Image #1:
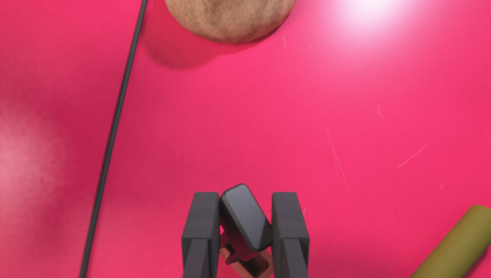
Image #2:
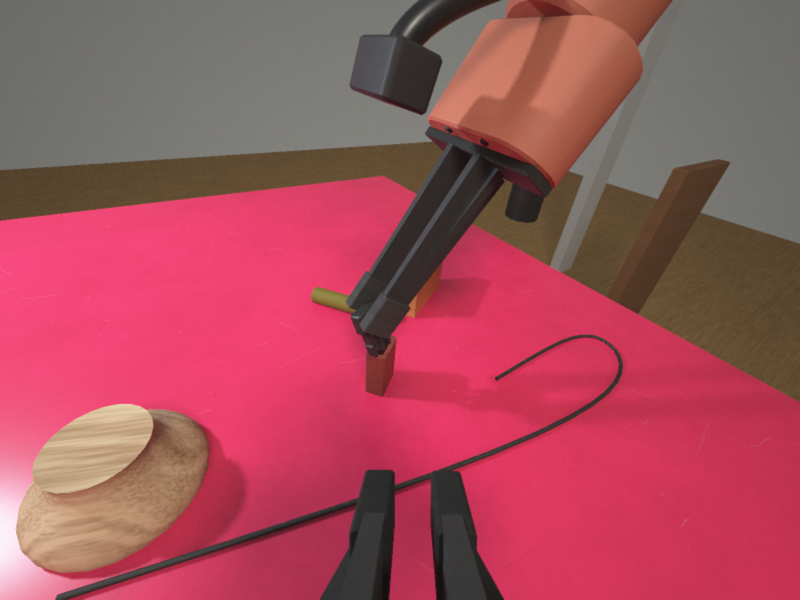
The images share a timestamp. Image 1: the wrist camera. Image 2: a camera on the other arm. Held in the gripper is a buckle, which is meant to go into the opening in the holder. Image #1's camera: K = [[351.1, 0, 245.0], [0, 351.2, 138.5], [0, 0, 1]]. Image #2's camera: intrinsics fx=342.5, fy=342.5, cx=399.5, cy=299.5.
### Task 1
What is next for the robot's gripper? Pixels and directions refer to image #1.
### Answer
Swing the buckle's back end 17 degrees to the left and 14 degrees toward the bottom of the picture, pivoting on its tip. Roll it 16 degrees anticlockwise, as seen from its back end. Move the buckle 8.9 mm to the right and 5.3 mm toward the bottom of the picture. Then guide it straight in.
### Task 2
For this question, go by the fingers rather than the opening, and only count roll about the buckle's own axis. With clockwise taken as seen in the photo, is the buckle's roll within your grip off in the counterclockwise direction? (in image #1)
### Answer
Yes
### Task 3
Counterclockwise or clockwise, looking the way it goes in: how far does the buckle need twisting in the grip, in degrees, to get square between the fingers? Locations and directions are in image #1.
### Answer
clockwise, 32 degrees
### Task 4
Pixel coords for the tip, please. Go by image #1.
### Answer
[224, 241]
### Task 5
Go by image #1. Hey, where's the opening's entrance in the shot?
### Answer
[246, 254]
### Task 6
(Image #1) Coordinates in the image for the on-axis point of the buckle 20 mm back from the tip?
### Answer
[237, 228]
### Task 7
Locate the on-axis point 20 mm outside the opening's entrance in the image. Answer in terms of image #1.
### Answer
[246, 257]
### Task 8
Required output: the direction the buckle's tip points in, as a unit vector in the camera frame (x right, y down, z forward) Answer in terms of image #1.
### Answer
[-0.29, 0.49, 0.82]
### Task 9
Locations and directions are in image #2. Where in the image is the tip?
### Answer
[380, 349]
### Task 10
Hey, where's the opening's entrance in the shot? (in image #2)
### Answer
[381, 345]
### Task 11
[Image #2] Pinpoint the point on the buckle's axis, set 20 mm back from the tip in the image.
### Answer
[371, 326]
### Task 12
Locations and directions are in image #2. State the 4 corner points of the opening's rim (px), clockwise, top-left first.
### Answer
[381, 335], [392, 338], [382, 355], [371, 352]
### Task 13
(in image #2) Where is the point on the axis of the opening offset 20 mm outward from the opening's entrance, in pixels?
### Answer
[383, 324]
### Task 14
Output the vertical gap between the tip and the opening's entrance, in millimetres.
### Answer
5.9 mm
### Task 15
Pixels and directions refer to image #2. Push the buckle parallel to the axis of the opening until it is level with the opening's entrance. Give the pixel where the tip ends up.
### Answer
[380, 354]
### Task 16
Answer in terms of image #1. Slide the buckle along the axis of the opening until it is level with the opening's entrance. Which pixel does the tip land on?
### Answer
[225, 241]
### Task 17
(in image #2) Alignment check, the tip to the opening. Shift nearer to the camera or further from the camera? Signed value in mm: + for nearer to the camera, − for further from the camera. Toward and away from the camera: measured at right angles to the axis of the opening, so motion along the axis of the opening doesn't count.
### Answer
-10.3
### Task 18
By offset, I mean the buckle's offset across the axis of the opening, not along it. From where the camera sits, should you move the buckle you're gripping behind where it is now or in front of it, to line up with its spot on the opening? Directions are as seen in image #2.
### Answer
Behind
